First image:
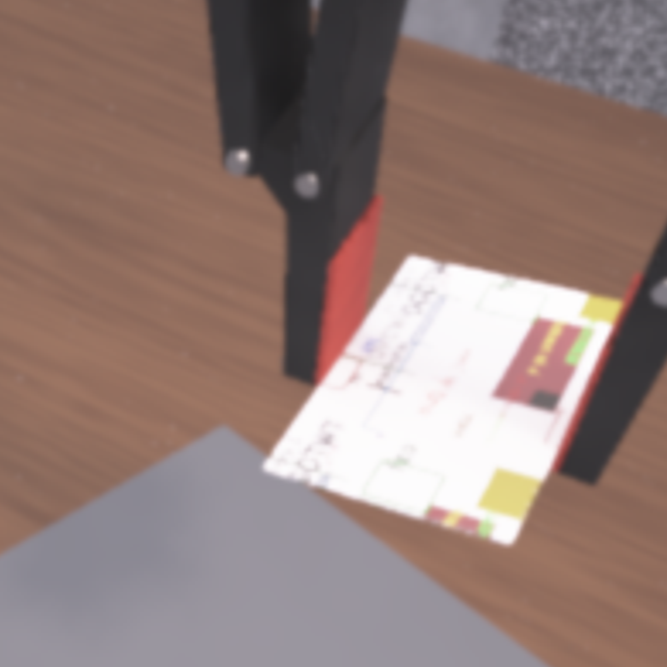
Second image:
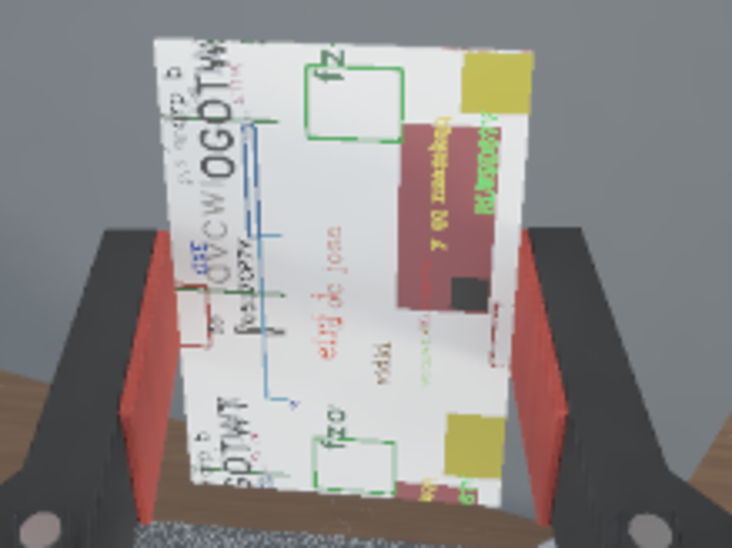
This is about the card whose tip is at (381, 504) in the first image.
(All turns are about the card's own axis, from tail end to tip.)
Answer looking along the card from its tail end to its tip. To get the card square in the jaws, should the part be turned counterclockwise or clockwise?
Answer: counterclockwise
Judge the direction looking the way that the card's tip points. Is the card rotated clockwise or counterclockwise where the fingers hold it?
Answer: clockwise
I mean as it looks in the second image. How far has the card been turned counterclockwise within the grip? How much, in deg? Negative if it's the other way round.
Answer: -6
